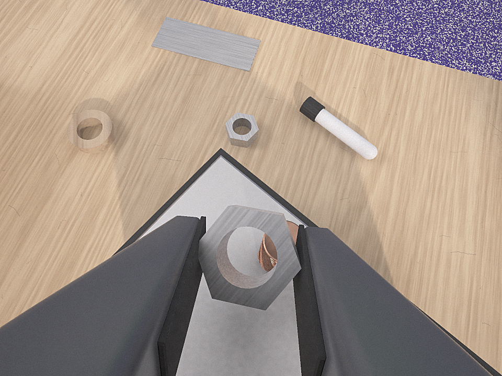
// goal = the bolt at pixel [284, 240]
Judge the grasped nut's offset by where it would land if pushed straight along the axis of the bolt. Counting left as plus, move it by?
-8.7 mm

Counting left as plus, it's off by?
8.7 mm

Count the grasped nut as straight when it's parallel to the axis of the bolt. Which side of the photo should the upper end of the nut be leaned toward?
The right.

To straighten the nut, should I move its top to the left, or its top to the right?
Top to the right

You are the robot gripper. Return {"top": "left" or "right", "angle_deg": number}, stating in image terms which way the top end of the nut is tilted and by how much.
{"top": "left", "angle_deg": 9}

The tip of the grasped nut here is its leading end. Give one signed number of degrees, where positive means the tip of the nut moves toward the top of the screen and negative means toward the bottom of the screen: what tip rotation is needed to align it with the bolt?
-17

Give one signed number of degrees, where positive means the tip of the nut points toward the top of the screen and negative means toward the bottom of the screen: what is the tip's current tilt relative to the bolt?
17

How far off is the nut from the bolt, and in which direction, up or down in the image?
3.7 mm down

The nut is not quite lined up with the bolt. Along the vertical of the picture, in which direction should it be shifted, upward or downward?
Upward

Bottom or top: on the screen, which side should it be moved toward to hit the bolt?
top
